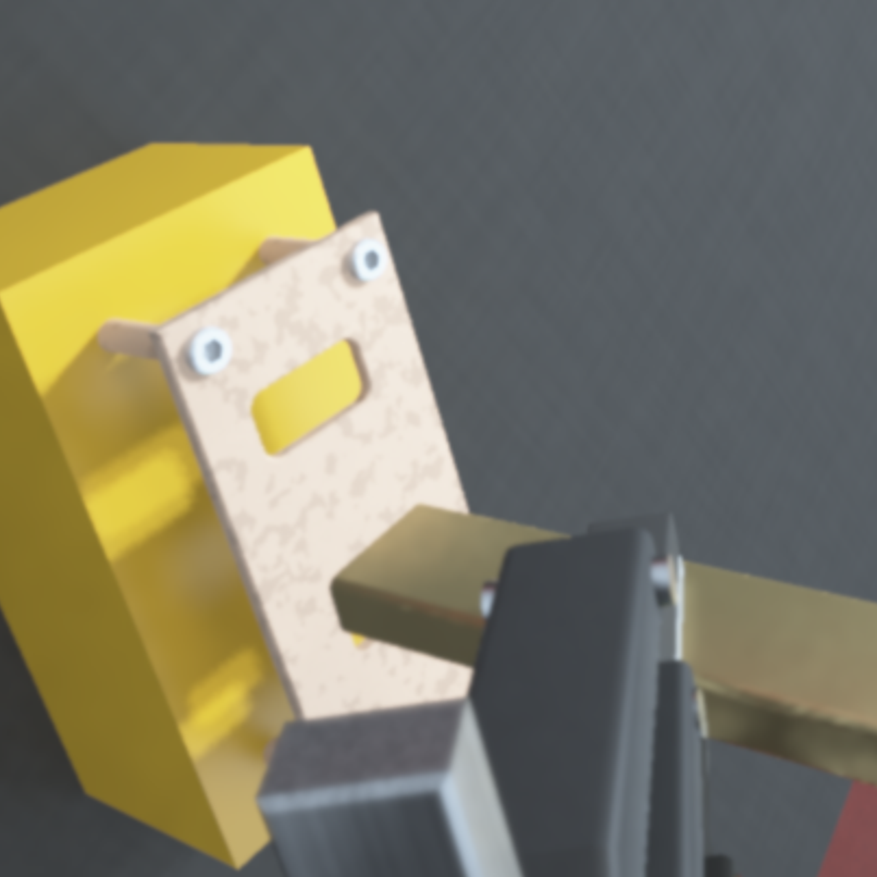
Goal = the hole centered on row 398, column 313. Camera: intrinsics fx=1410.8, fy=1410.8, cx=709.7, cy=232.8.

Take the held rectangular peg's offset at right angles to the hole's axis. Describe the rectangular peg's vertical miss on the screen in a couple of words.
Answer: Too far down
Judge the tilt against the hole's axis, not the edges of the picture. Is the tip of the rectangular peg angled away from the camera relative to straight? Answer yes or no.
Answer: no
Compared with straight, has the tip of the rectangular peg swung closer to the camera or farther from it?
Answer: closer
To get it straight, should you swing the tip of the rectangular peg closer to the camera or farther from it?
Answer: farther
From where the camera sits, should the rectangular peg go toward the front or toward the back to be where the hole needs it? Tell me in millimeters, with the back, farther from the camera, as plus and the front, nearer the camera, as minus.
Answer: +9.4 mm
